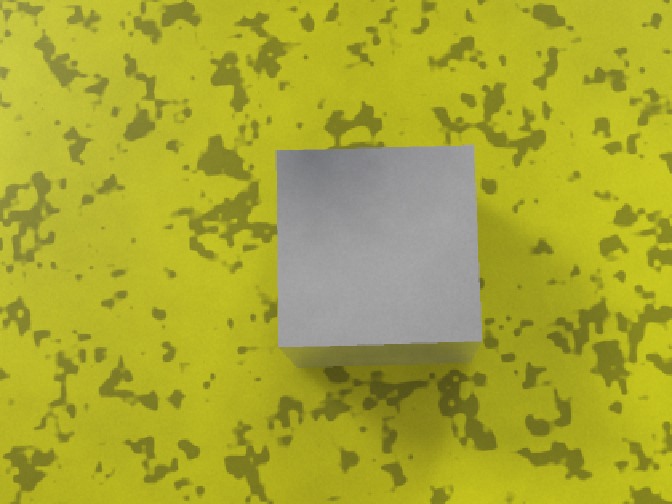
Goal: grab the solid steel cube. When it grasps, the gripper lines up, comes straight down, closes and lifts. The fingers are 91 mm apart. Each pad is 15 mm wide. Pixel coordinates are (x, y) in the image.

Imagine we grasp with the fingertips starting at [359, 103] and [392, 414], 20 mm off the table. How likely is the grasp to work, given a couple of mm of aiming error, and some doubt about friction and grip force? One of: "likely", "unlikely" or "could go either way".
likely
